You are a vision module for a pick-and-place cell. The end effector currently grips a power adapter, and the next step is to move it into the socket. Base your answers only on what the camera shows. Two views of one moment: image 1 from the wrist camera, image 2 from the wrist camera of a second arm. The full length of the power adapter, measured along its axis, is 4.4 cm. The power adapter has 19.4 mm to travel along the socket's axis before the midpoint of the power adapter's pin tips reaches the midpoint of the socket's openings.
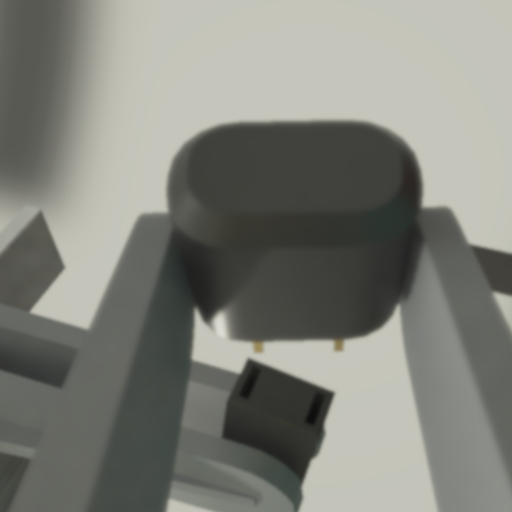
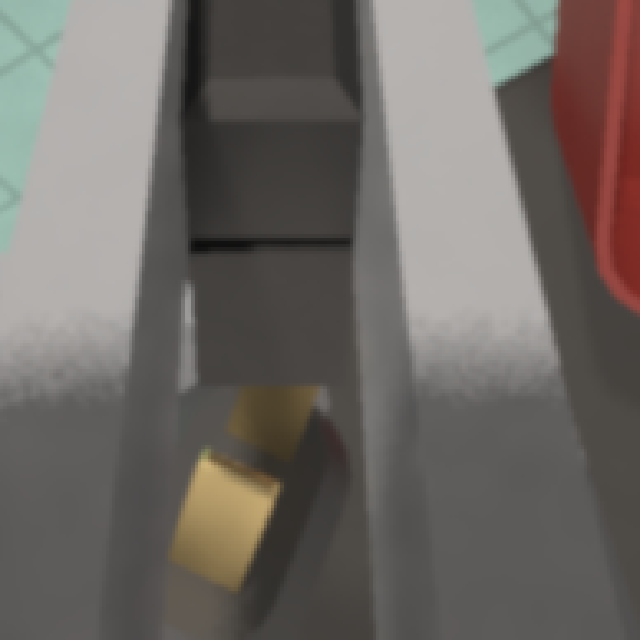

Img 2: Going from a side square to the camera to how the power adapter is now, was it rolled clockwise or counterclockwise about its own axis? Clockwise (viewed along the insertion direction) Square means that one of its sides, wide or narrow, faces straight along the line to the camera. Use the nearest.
Counterclockwise
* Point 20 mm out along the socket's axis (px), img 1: (298, 332)
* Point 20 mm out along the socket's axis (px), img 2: (269, 409)
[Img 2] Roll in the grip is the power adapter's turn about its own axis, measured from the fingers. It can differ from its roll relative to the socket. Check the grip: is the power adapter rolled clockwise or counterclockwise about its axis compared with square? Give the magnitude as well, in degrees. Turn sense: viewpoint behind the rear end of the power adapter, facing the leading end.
0 deg
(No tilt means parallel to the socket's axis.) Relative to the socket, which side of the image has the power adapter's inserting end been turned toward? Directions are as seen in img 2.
Right
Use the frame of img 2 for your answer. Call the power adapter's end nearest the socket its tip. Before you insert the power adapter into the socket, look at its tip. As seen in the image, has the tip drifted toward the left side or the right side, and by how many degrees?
The right side, 12 degrees
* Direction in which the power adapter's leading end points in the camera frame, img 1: [0.00, 0.58, 0.81]
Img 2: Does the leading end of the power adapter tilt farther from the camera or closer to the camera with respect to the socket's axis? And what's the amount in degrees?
Farther, 5 deg
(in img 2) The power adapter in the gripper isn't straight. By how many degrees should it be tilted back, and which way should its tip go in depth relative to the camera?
5°, tip toward the camera
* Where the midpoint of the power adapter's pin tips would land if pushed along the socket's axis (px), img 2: (270, 270)
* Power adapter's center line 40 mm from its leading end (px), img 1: (295, 187)
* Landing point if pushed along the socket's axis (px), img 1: (283, 395)
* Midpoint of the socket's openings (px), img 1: (282, 395)
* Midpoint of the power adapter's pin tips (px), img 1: (298, 335)
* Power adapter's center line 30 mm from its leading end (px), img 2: (201, 588)
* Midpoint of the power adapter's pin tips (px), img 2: (269, 404)
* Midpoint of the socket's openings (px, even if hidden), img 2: (270, 271)
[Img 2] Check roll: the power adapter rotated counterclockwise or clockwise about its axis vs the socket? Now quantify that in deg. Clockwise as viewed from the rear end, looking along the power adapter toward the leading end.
Counterclockwise, 22 deg
